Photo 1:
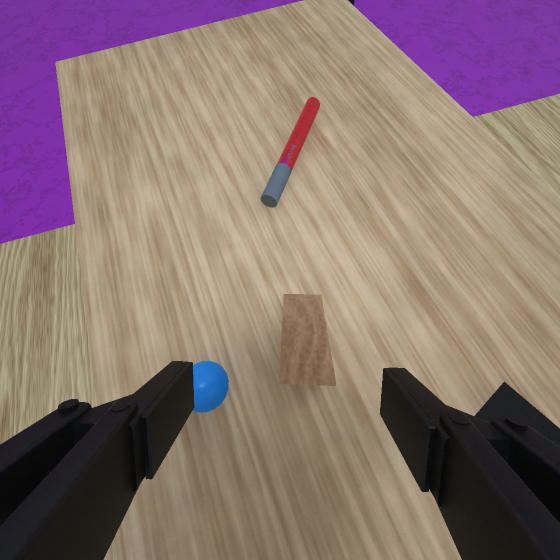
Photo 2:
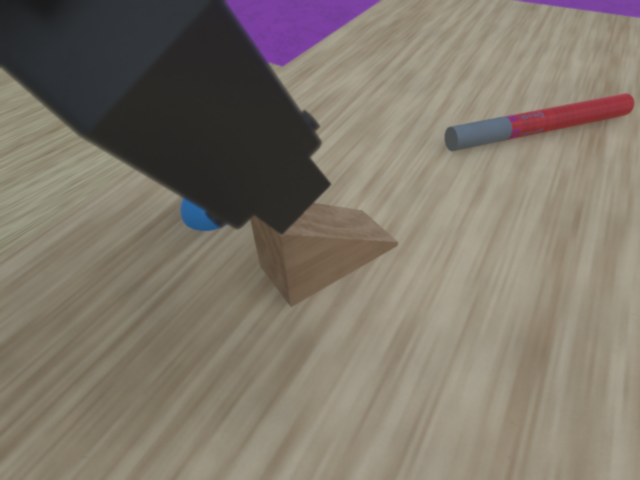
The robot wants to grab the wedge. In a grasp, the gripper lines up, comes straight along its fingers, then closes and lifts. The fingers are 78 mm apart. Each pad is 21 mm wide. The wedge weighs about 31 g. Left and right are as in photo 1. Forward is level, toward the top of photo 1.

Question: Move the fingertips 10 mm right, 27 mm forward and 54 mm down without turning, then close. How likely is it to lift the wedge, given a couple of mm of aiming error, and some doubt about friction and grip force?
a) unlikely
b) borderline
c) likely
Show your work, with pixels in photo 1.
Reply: Open fingertips: (241, 339) and (360, 342)
Their height above the table: 25 mm
Way in: clear.
The fingers overlap it by 32 mm from their tips.
Width at the pads: 29 mm
Once gripped, the pads press on it head-on.
Weight: about 31 g
Center of mass: (303, 347)
The pads can hold that.
Answer: c

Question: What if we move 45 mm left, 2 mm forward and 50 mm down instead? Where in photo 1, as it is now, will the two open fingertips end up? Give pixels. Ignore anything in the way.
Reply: (150, 379) and (276, 383)

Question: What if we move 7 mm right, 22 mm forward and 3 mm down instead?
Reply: (217, 332) and (387, 336)

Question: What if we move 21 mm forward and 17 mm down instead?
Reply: (210, 340) and (363, 344)

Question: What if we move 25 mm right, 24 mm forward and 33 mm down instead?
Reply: (262, 340) and (398, 343)

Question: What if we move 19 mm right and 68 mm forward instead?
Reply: (246, 243) and (397, 245)

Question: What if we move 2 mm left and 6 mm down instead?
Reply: (193, 384) and (371, 390)

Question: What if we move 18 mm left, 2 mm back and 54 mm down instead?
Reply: (194, 388) and (321, 392)
